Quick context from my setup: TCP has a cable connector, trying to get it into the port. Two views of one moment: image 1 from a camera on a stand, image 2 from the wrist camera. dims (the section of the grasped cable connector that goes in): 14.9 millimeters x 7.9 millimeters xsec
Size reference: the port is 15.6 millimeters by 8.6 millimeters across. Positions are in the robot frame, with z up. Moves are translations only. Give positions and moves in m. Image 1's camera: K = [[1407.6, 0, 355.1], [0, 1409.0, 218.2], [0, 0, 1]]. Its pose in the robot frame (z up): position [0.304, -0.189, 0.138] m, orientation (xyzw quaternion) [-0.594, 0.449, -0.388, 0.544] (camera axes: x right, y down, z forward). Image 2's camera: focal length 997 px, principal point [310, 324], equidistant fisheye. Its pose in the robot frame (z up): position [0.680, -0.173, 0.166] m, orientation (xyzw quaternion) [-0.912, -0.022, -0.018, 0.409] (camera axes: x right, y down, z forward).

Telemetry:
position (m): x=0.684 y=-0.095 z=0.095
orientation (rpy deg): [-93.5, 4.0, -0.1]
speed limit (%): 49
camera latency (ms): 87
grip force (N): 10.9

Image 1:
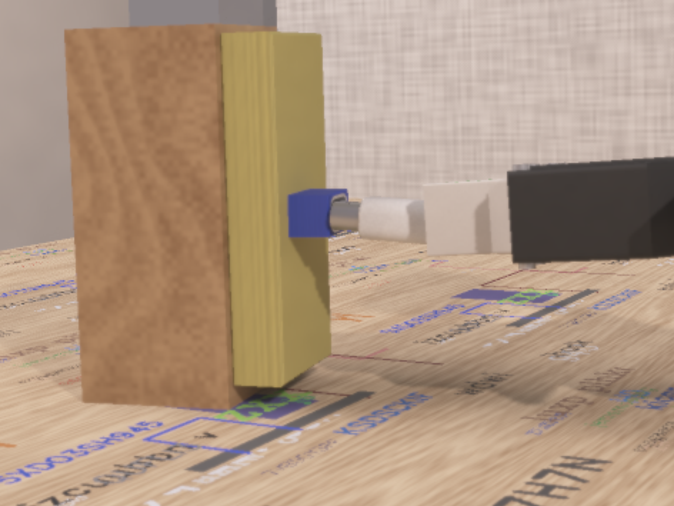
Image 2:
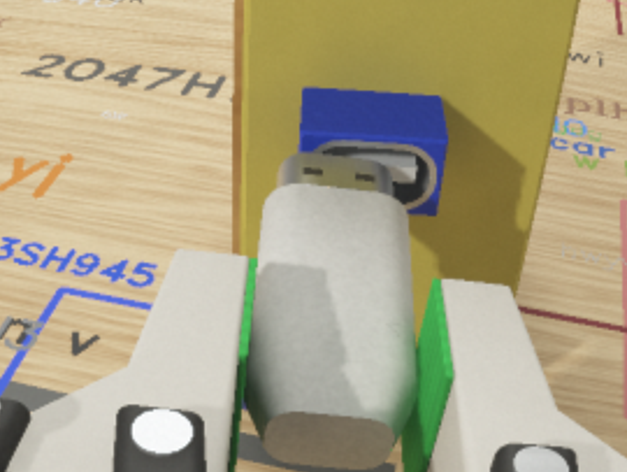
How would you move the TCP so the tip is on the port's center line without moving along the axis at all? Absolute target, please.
x=0.689 y=-0.095 z=0.095
